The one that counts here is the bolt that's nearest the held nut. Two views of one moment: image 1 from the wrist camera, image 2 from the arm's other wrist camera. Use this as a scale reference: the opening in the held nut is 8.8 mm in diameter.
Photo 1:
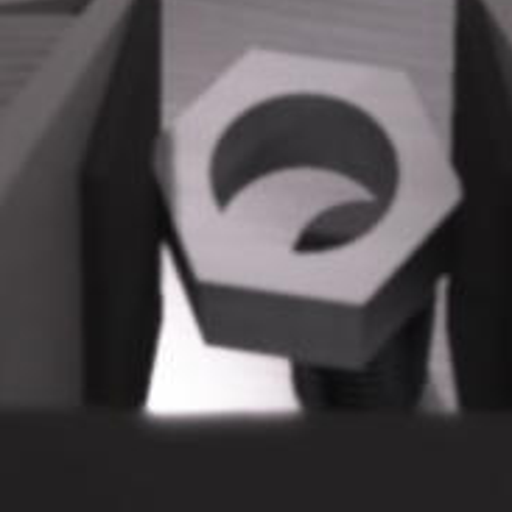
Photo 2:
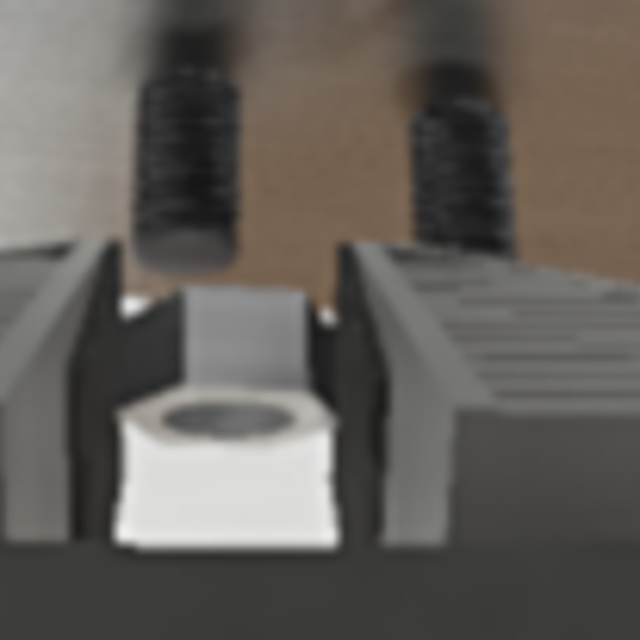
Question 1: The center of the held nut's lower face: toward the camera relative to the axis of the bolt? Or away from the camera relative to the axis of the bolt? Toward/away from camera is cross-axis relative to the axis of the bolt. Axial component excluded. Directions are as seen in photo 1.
Toward

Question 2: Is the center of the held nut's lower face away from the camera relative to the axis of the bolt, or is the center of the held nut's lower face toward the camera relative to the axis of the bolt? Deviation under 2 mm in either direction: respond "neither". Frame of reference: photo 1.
Toward

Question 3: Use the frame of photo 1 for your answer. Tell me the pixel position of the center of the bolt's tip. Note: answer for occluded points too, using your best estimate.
(365, 261)

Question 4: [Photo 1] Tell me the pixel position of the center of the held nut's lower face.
(304, 244)

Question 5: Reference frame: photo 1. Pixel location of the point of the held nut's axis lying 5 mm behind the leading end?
(304, 191)

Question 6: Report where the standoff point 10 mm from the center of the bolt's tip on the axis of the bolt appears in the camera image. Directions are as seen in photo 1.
(371, 156)

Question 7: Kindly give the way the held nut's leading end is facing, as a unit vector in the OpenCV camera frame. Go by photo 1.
[-0.01, 0.58, 0.81]

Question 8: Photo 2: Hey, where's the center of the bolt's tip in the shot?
(184, 257)

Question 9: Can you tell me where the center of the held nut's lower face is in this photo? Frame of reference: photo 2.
(229, 322)

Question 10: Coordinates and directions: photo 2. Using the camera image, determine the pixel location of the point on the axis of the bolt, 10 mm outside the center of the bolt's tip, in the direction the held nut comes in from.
(181, 395)

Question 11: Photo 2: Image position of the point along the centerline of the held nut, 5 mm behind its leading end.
(229, 394)

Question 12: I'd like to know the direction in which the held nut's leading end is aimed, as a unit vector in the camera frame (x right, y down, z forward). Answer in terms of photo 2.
[0.00, -0.92, 0.38]

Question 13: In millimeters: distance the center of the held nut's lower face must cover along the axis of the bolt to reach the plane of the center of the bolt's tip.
5.6 mm

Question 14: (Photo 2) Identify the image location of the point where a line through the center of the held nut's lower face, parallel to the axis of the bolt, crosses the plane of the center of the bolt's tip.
(230, 243)

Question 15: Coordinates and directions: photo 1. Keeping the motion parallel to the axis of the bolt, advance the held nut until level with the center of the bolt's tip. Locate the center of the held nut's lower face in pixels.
(303, 300)

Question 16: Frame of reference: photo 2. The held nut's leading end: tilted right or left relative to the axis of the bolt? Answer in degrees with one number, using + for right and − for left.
0
